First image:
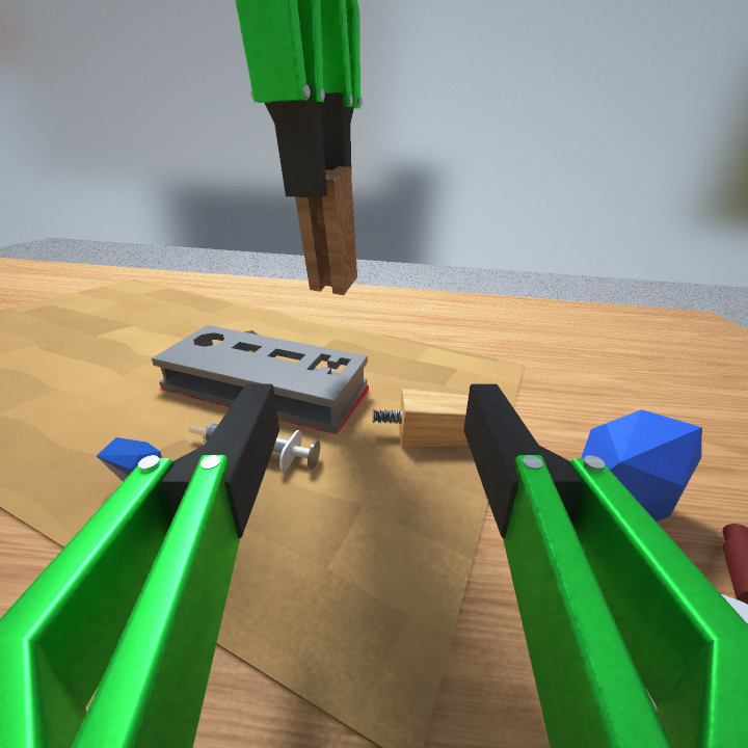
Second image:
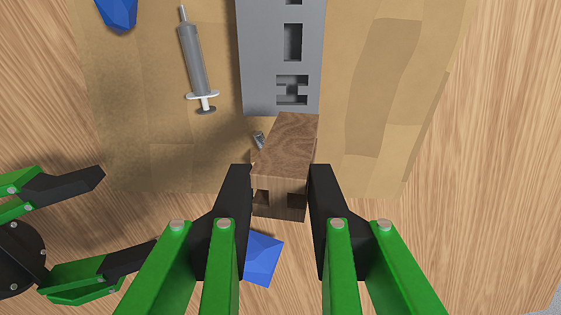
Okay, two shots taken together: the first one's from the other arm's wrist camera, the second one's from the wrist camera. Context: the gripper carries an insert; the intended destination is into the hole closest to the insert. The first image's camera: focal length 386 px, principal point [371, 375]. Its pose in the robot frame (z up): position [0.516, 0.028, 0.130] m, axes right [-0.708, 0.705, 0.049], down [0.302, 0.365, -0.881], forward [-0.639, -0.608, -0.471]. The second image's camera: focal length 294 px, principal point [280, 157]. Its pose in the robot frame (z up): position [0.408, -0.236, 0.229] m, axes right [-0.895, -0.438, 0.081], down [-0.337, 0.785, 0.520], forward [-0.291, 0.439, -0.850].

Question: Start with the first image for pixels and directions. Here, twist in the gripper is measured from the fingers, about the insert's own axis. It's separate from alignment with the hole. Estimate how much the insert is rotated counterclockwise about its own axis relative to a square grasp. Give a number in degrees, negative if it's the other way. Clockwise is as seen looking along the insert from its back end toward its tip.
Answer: 0
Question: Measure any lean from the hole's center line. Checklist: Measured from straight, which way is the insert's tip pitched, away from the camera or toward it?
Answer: The tip is pitched 10° away from the camera.
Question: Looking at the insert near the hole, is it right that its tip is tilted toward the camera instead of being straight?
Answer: No
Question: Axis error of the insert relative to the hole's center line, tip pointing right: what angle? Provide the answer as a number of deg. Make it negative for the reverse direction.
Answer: 4
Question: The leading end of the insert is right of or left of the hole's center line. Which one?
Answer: right
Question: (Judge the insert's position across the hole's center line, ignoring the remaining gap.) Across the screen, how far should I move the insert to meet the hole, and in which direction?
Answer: 5.6 mm to the left
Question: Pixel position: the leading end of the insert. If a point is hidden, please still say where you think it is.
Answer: [334, 284]
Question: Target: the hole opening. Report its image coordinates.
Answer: [329, 364]
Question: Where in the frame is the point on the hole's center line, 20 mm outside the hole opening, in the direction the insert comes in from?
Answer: [328, 340]
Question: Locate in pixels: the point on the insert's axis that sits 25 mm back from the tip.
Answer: [330, 248]
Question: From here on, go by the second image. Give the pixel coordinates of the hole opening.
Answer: [291, 90]
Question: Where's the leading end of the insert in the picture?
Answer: [298, 130]
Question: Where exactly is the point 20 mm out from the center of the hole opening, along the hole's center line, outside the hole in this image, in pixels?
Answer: [292, 99]
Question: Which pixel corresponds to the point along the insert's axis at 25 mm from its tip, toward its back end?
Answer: [292, 149]
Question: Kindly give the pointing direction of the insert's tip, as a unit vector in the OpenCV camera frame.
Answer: [0.19, -0.52, 0.83]
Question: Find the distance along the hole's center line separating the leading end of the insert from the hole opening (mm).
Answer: 62.8
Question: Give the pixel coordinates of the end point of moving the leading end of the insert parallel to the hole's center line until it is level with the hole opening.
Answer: [294, 96]
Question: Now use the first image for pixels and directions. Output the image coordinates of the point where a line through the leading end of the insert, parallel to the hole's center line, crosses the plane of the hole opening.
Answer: [336, 363]
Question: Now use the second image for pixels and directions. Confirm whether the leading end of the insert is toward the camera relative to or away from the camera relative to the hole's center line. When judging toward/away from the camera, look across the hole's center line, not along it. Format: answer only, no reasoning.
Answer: away
